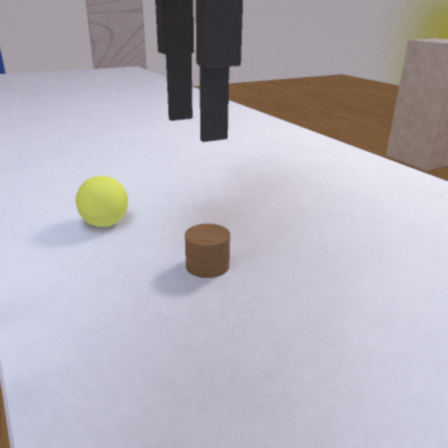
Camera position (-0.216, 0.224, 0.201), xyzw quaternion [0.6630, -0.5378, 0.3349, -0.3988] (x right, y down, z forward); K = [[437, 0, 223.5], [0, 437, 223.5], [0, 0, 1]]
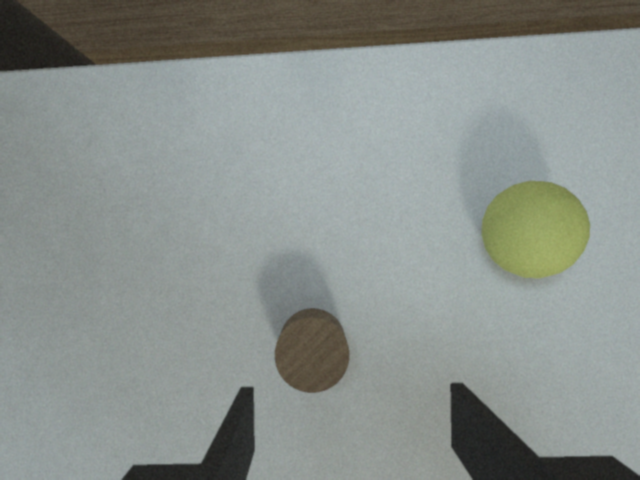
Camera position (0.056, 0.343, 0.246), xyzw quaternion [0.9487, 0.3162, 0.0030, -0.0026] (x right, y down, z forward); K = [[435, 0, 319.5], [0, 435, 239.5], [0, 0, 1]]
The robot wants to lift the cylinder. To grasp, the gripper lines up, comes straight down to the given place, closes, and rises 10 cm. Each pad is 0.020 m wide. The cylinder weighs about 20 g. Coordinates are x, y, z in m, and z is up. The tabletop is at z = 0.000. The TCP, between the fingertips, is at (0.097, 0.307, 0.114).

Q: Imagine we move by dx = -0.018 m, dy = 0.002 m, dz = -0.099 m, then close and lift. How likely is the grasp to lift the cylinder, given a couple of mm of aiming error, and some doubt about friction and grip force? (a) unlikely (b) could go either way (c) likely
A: b
